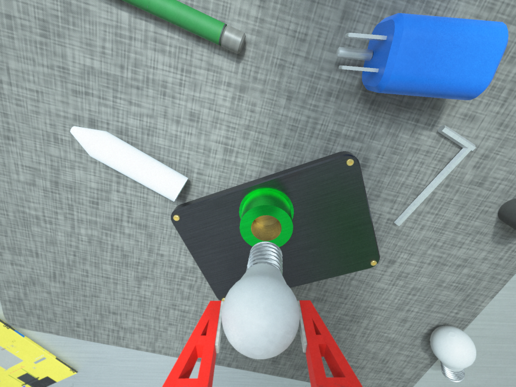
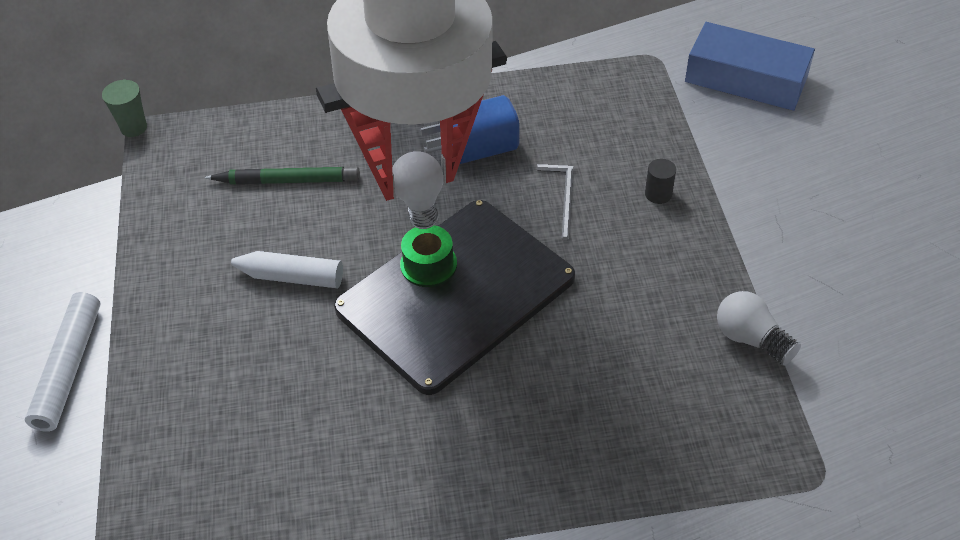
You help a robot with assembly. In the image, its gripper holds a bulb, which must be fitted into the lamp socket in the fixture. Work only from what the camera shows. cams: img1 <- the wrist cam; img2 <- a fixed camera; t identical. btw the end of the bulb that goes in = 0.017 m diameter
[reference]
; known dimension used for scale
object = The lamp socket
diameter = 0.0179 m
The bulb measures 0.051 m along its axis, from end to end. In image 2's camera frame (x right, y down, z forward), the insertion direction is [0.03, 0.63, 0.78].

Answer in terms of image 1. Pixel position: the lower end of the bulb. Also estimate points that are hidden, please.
(266, 254)
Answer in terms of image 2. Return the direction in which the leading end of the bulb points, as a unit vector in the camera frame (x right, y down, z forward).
[0.08, 0.61, 0.79]
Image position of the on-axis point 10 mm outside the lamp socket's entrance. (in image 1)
(266, 238)
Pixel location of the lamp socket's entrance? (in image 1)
(266, 228)
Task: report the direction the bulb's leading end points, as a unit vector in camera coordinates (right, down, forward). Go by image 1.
[0.09, -0.44, 0.89]
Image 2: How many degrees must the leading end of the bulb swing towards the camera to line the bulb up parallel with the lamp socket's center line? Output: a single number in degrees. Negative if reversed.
1
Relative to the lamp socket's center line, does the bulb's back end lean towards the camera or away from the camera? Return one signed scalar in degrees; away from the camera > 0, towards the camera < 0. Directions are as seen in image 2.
-1
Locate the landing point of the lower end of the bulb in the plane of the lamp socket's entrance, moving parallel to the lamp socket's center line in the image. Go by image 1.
(266, 228)
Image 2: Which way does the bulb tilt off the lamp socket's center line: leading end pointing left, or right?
Right
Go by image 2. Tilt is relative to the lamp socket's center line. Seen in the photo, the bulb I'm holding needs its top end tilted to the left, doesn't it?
No
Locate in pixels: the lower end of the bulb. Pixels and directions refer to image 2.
(424, 219)
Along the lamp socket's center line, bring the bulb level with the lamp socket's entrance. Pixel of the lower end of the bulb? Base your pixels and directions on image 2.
(426, 244)
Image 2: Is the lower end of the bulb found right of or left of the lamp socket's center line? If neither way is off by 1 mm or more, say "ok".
ok
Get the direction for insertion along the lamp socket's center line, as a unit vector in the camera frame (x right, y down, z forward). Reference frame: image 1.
[0.03, -0.44, 0.90]
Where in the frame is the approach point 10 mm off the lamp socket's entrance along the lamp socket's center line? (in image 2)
(425, 233)
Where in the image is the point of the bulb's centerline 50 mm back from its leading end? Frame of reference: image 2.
(413, 160)
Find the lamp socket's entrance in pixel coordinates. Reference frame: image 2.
(426, 244)
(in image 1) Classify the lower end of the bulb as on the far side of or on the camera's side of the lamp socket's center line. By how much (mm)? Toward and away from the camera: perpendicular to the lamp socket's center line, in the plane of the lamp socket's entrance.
0 mm
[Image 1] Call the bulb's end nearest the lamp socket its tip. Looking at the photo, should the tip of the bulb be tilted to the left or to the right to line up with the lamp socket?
To the left.
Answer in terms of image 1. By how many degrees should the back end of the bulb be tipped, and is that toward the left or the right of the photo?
3°, toward the right.
